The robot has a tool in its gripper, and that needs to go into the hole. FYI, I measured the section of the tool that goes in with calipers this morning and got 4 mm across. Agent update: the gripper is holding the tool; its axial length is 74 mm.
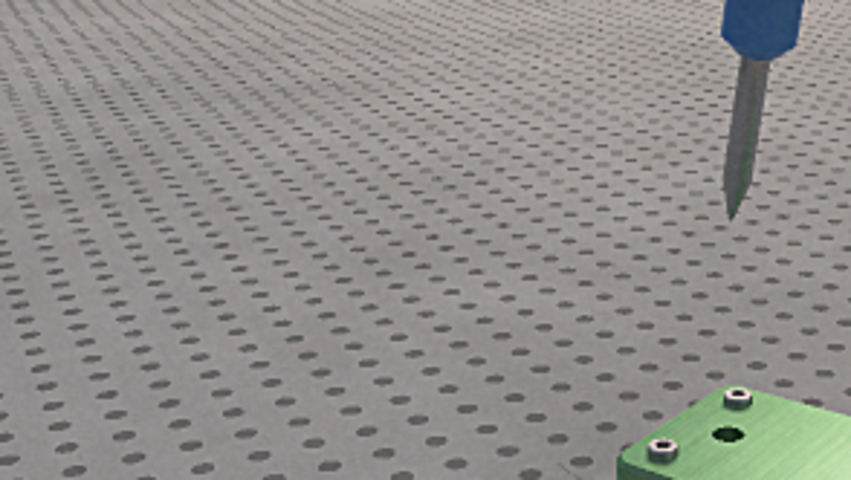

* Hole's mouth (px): (728, 434)
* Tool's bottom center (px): (730, 219)
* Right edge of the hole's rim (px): (744, 434)
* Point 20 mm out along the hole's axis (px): (729, 296)
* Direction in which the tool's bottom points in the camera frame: [-0.12, 0.93, 0.34]
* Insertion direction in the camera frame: [0.00, 0.98, 0.18]
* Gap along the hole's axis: 31 mm
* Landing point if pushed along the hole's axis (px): (728, 434)
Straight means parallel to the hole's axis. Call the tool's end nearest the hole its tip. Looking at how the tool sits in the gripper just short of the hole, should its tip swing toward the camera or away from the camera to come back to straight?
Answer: Its tip should swing 9° toward the camera.
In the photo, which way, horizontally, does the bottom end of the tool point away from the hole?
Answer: Left
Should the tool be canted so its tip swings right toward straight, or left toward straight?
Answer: Right
